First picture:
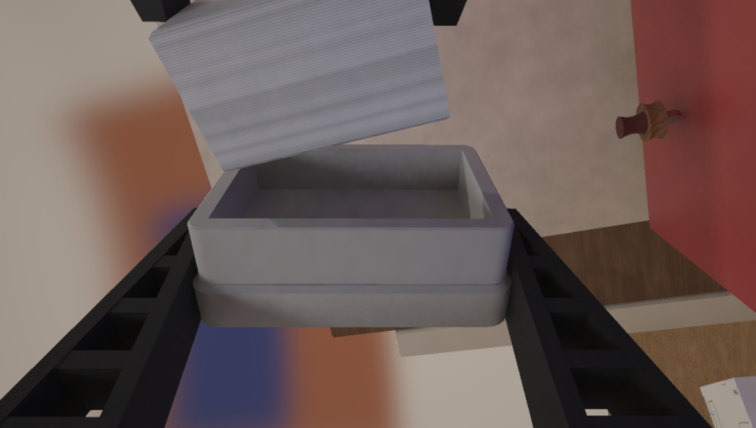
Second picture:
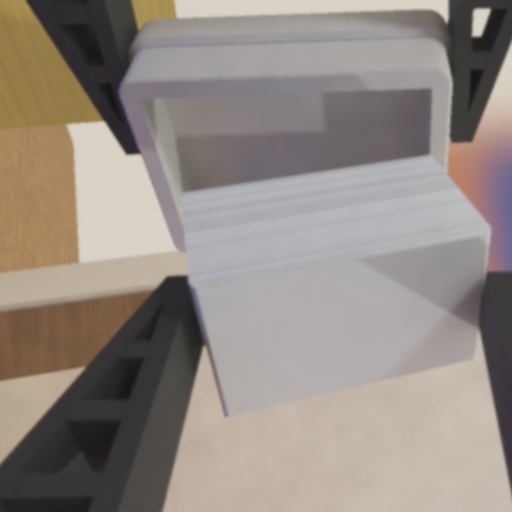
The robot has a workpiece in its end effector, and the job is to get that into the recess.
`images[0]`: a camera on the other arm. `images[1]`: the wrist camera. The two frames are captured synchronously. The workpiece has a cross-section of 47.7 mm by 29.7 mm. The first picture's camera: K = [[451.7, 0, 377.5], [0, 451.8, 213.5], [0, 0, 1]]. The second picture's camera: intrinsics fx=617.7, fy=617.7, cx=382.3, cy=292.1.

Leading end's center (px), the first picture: (338, 115)
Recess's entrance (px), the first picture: (355, 178)
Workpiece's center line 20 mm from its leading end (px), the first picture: (307, 26)
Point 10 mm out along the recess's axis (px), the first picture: (354, 136)
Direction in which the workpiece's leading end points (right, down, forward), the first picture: [0.26, 0.76, 0.59]
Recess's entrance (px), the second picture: (298, 174)
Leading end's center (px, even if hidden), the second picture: (316, 237)
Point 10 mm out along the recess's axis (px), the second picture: (295, 204)
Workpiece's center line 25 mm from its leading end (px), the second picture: (347, 313)
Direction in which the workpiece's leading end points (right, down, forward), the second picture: [-0.29, -0.59, 0.75]
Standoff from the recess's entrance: 12.5 mm
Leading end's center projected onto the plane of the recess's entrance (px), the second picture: (319, 198)
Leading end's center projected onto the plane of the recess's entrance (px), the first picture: (340, 166)
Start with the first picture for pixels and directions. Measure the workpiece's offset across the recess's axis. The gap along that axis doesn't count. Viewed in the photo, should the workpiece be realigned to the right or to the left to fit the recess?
Right
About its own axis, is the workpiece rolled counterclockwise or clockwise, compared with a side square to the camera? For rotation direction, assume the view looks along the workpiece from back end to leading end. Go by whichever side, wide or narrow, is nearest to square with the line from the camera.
Clockwise
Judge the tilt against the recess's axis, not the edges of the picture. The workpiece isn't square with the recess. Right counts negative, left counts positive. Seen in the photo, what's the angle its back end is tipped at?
16.0°
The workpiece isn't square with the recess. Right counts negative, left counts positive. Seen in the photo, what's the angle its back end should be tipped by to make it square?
-16.0°
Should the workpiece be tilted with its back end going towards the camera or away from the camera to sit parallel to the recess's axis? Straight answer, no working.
Away
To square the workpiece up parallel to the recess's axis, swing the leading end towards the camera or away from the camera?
Towards
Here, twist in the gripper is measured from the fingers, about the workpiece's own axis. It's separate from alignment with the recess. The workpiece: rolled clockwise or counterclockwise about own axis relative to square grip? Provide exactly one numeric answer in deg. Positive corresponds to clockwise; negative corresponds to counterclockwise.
-1.2
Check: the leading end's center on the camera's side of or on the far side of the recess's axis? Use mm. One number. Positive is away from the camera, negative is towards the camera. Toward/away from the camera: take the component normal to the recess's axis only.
6.9
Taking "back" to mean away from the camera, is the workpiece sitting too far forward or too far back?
too far back
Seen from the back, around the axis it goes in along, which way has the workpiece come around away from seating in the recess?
Clockwise
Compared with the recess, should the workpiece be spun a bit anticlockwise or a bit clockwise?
anticlockwise
